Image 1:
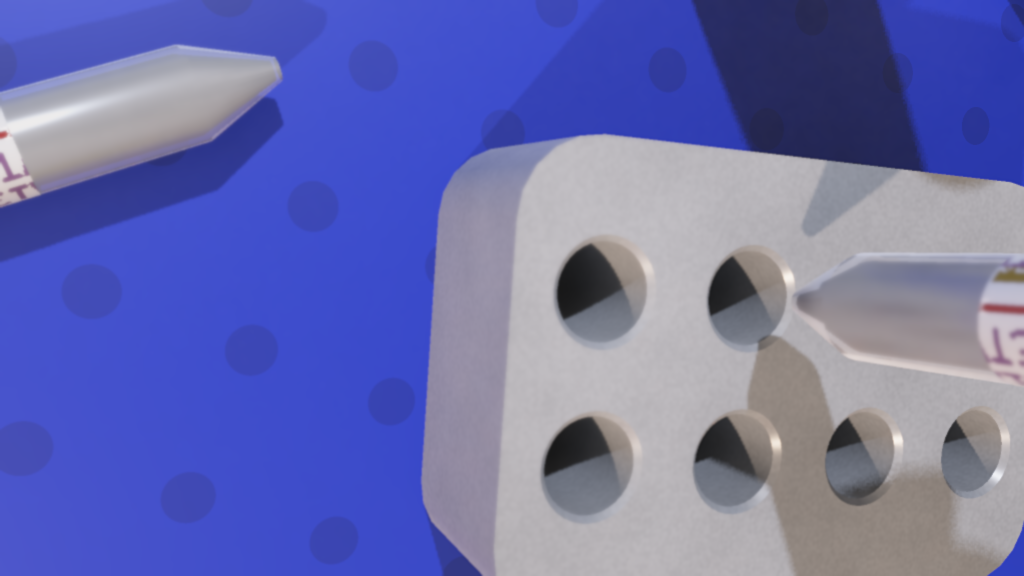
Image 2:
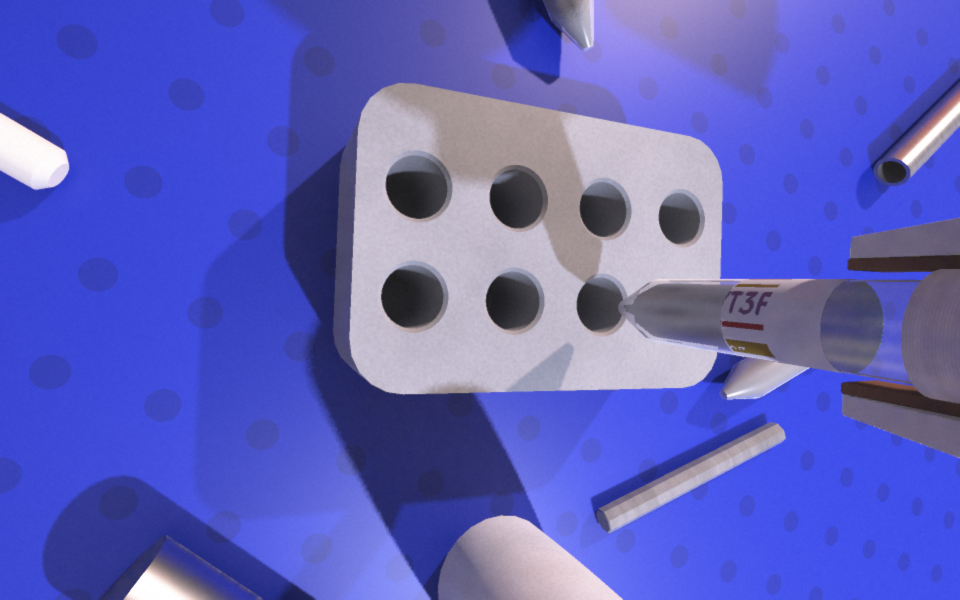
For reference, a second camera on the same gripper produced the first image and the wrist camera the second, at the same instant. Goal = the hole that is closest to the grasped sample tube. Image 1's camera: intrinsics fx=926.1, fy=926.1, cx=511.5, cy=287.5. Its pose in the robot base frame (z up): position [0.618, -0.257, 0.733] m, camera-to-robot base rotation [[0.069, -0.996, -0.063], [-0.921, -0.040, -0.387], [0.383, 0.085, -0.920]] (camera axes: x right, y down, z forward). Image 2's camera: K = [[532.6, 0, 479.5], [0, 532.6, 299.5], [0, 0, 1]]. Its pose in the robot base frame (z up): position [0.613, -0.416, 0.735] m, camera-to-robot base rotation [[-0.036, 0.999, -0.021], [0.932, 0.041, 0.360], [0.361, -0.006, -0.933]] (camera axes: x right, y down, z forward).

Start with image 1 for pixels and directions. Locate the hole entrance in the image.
(752, 298)

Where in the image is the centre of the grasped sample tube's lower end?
(801, 301)

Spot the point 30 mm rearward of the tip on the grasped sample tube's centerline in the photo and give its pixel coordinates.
(992, 317)

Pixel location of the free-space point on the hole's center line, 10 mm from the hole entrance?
(798, 306)

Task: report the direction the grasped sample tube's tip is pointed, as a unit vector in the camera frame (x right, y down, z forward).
[-0.37, -0.04, 0.93]

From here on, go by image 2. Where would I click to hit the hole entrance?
(602, 305)

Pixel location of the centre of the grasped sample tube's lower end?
(624, 307)

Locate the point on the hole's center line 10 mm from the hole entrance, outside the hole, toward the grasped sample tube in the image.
(627, 305)

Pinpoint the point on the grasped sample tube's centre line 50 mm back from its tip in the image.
(844, 326)

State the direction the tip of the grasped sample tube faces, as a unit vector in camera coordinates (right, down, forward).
[-0.37, -0.04, 0.93]

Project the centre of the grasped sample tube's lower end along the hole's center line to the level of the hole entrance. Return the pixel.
(600, 307)

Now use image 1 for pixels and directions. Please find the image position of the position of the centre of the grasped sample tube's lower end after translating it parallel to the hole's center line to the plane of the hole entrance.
(756, 295)

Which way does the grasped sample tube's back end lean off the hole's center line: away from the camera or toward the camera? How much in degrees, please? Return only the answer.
Toward, 1°

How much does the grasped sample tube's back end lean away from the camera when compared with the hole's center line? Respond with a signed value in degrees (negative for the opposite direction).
-1

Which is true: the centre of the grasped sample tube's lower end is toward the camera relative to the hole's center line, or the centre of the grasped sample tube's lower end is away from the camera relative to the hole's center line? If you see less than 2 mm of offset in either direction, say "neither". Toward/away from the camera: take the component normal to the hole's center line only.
neither

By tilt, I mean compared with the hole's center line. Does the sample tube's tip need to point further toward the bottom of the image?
No

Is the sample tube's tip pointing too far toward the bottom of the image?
Yes

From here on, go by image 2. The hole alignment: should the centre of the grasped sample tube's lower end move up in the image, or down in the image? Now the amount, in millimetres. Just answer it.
Up, 0.5 mm
